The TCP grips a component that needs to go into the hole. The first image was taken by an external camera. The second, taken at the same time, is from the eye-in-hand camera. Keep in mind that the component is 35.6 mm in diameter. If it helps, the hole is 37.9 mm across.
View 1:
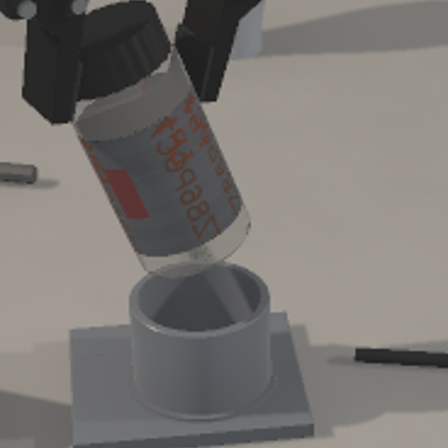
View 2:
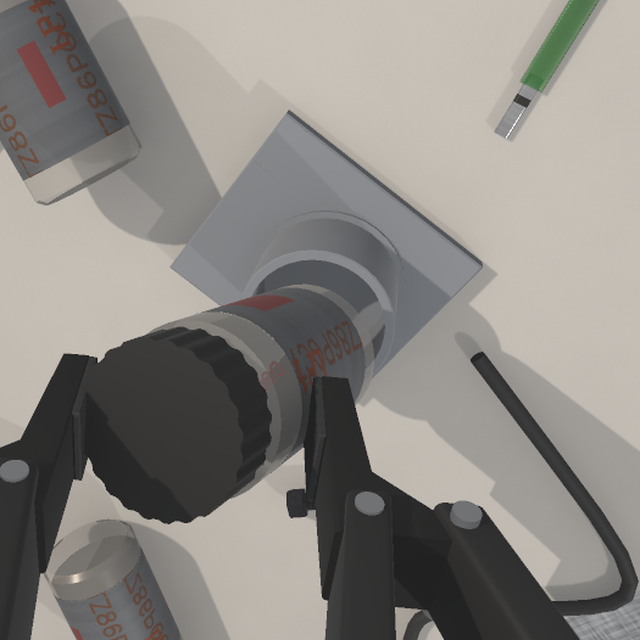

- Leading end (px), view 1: (197, 245)
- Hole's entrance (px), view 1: (199, 296)
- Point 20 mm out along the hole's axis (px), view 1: (196, 240)
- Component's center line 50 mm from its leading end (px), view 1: (132, 105)
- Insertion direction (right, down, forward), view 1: [0.01, 0.83, 0.55]
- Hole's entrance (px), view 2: (314, 324)
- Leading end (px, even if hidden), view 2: (308, 352)
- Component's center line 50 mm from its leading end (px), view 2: (219, 399)
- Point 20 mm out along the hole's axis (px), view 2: (304, 357)
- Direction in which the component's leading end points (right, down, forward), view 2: [0.46, -0.14, 0.87]
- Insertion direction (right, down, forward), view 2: [0.23, -0.39, 0.89]
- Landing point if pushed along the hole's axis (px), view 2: (316, 324)
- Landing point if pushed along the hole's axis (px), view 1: (200, 295)
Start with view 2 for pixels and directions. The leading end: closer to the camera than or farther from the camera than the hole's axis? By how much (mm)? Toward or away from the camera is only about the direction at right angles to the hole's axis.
Closer, 0.4 mm
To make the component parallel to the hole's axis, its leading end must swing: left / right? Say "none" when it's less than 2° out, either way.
Left
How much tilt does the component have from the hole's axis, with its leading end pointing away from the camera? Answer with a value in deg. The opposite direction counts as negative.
10
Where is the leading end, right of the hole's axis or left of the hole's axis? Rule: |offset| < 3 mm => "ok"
ok
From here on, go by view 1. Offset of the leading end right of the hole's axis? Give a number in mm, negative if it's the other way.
0.2
